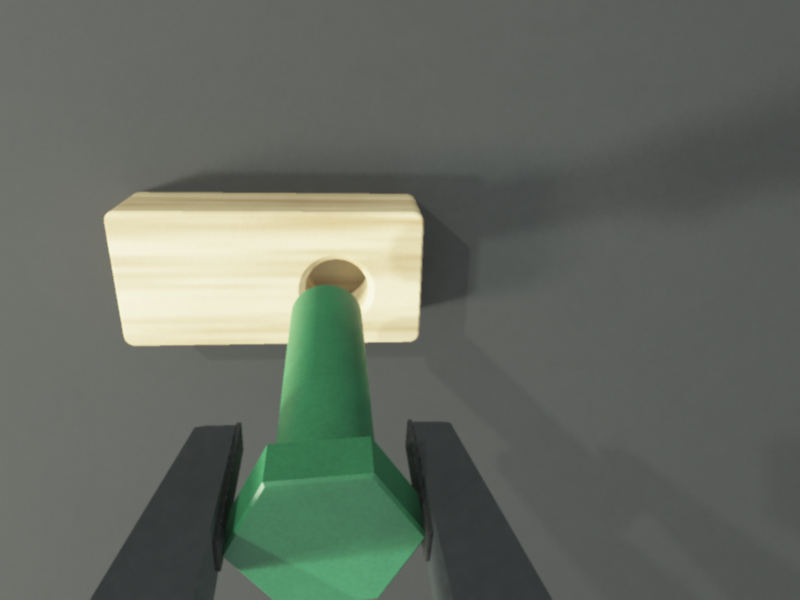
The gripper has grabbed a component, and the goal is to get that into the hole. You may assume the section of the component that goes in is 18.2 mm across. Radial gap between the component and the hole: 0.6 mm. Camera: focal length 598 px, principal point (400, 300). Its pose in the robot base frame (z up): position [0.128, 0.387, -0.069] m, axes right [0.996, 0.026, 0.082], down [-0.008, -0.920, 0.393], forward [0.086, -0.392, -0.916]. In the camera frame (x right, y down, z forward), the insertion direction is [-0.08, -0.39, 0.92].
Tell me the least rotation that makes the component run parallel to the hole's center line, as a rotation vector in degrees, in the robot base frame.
[-5, -1, 0]
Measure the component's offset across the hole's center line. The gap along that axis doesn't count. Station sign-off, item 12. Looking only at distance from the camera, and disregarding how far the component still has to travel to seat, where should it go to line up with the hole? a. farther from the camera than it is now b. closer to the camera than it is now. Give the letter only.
a
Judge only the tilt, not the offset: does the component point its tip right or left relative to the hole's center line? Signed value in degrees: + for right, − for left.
-1.8
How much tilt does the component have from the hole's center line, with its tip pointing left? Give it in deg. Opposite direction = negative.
1.8
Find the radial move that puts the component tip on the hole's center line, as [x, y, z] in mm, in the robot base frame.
[2.2, -4.5, 0.0]
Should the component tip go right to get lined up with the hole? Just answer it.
yes
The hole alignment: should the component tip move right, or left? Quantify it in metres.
right, 0.0025 m
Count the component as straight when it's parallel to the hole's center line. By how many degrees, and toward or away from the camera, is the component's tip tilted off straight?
4.5 degrees, toward the camera.
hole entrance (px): (336, 291)
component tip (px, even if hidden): (326, 313)
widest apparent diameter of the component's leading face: 56 px
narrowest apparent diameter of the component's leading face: 48 px
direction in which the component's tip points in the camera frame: [-0.10, -0.46, 0.88]
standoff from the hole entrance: 0.0260 m
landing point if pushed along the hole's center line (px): (329, 277)
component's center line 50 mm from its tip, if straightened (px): (318, 424)
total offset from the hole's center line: 0.0050 m
